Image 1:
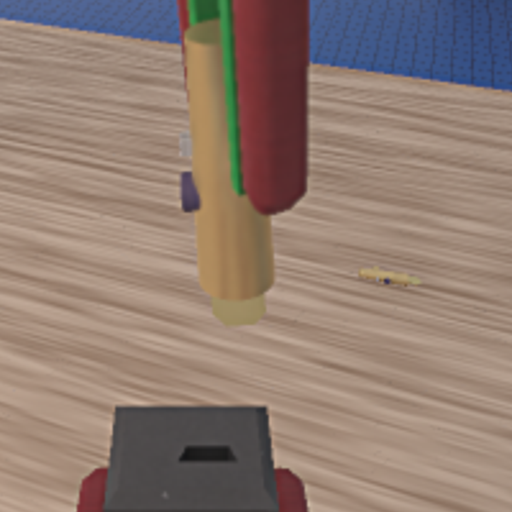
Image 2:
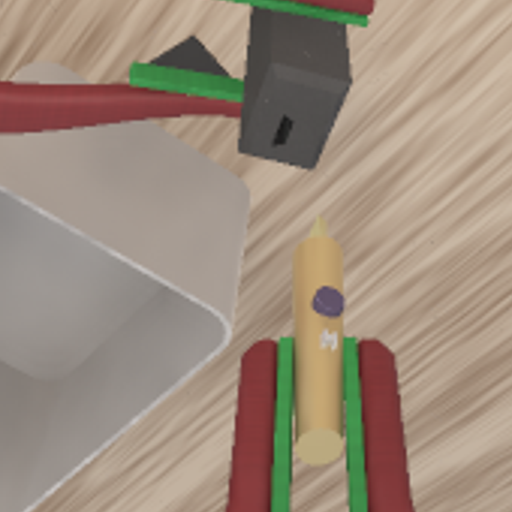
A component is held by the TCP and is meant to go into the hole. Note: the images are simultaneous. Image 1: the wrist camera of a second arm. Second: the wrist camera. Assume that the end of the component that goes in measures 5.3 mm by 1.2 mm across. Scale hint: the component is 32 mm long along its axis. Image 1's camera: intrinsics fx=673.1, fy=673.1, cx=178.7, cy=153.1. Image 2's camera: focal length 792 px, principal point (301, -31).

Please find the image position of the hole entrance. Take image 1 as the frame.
(207, 454)
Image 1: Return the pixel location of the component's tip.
(239, 323)
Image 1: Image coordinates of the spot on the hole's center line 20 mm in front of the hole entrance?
(208, 315)
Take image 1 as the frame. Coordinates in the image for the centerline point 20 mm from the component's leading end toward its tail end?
(229, 164)
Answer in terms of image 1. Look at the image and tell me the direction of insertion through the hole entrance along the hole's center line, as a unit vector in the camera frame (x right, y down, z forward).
[0.02, 0.85, 0.52]
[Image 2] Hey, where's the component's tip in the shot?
(317, 222)
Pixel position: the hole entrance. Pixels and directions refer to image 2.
(283, 132)
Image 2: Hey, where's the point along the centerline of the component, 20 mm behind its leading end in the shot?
(318, 343)
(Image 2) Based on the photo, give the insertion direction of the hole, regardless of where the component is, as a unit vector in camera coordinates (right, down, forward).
[-0.01, -0.47, 0.88]
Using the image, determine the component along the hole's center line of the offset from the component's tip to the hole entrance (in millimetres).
12.9
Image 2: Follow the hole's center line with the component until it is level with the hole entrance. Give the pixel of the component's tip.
(315, 158)
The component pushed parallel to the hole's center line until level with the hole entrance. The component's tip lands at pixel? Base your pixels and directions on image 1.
(236, 405)
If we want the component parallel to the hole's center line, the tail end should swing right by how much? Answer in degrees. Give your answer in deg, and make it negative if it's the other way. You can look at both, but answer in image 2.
1
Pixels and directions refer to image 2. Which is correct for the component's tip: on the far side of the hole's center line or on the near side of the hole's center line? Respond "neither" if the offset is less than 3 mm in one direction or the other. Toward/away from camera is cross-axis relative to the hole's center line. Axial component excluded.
far side
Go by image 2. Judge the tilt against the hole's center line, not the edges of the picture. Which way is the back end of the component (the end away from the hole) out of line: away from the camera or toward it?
Toward it
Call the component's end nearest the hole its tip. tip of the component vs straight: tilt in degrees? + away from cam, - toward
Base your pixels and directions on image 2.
+5°
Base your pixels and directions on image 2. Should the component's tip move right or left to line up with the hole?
left
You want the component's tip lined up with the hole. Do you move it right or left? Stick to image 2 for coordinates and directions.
left
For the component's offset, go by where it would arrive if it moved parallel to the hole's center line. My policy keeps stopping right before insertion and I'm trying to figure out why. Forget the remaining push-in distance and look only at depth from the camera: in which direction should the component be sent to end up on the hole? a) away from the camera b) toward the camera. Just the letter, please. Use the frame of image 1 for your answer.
b
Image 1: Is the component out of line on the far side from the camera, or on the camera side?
On the far side from the camera, 6.3 mm.
